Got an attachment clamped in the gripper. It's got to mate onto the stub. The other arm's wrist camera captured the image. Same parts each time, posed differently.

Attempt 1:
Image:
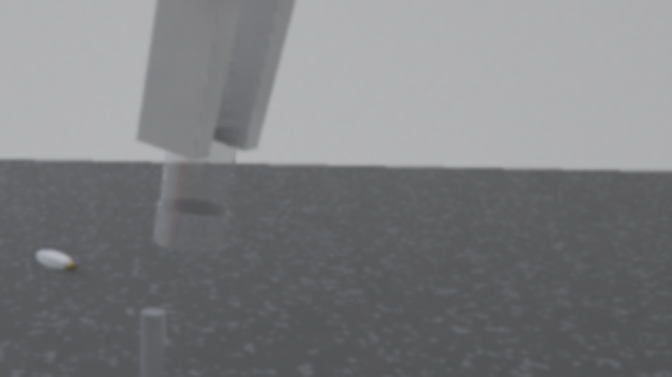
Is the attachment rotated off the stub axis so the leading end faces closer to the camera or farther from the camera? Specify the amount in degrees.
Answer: Farther, 4°

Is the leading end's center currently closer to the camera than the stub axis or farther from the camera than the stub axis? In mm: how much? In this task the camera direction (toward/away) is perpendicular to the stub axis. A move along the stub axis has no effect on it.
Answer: Closer, 4.9 mm
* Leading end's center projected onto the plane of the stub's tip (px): (187, 318)

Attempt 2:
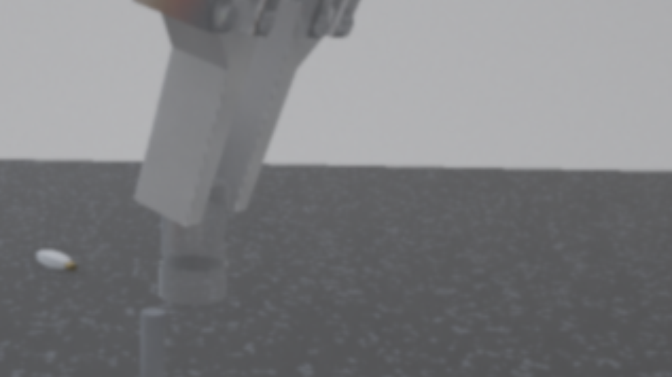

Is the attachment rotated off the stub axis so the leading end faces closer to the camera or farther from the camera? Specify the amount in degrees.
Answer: 0°

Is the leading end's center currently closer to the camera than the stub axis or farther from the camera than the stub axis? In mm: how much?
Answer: Farther, 4.1 mm
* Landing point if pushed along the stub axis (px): (192, 307)

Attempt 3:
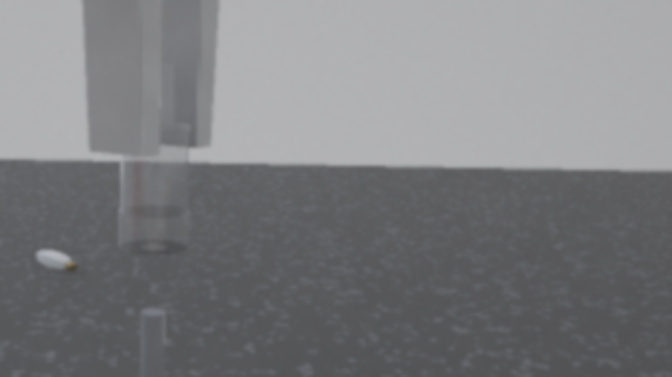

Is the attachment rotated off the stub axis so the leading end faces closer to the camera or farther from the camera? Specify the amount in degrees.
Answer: 0°

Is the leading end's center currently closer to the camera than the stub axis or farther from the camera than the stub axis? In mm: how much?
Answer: 0.0 mm
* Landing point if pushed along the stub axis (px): (153, 311)

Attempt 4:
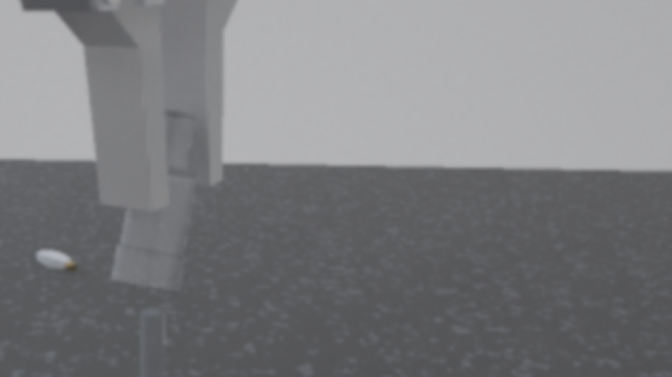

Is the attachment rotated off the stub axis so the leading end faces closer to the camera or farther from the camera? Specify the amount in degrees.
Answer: Closer, 16°

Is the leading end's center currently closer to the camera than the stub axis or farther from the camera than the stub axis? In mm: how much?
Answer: Closer, 0.5 mm
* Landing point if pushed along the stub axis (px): (144, 312)

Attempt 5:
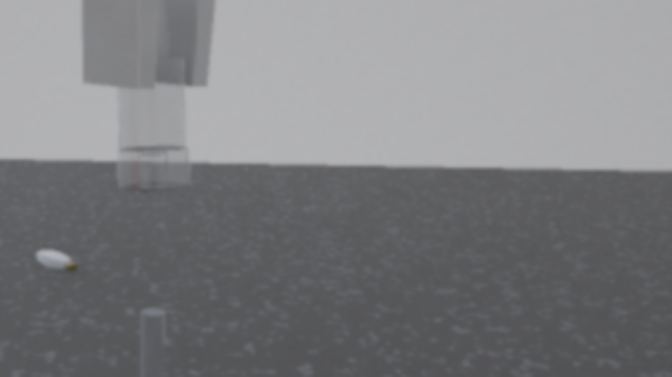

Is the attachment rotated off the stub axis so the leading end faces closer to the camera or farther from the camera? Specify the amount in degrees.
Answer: Closer, 2°

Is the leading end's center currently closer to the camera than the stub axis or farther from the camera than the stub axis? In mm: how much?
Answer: Closer, 0.2 mm
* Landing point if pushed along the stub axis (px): (152, 312)
